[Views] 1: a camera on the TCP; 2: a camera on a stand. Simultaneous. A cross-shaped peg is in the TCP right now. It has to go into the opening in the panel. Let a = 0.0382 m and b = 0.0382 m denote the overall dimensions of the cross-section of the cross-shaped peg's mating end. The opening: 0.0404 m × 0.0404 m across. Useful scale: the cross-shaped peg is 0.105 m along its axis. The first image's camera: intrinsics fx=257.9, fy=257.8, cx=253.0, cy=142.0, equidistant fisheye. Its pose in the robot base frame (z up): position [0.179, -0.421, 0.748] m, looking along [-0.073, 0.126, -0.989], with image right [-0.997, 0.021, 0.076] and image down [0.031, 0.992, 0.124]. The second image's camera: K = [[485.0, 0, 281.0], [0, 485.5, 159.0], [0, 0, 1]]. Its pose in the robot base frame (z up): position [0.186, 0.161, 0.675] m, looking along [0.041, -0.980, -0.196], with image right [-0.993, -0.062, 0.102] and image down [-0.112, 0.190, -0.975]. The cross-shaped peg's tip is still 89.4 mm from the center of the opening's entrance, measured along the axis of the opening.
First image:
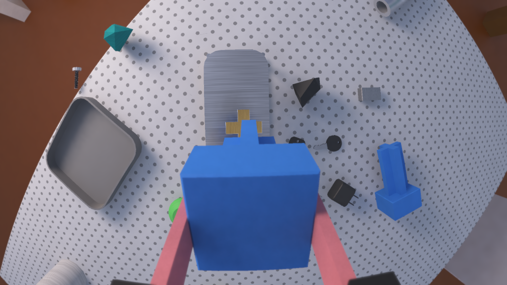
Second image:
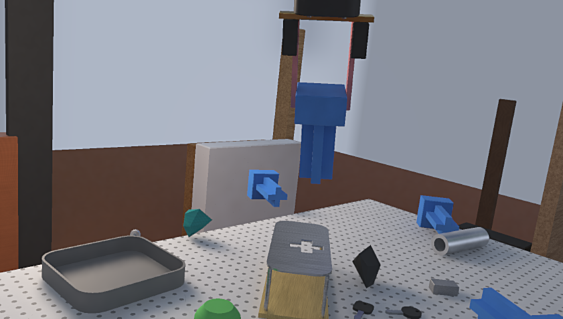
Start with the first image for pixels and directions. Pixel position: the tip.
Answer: (249, 143)

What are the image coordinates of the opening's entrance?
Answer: (243, 127)

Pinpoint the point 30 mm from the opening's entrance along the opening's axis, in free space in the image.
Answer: (245, 129)

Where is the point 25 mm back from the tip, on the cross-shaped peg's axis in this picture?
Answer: (249, 156)

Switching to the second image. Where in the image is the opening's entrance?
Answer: (306, 246)

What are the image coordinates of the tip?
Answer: (315, 176)

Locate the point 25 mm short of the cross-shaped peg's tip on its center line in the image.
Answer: (316, 156)

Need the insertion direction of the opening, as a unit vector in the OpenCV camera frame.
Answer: [-0.10, 0.98, 0.20]

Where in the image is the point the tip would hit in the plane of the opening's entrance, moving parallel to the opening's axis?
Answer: (307, 248)

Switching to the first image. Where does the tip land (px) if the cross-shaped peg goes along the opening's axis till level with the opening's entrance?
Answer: (244, 133)

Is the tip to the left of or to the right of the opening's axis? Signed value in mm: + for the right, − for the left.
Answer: 0.7

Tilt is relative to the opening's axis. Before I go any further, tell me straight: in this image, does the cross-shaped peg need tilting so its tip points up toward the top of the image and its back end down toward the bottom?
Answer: No

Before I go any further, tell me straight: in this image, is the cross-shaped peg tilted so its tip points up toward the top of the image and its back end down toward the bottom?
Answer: Yes

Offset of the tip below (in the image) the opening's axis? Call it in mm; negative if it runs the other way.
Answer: 6.5

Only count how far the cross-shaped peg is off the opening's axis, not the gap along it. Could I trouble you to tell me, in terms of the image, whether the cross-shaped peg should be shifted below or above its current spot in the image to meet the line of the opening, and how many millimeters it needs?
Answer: Above, 6.5 mm

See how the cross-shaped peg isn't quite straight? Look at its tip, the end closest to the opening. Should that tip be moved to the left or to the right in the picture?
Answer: Left

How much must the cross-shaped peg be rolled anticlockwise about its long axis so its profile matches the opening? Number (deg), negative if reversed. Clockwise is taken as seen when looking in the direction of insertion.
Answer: -0.5
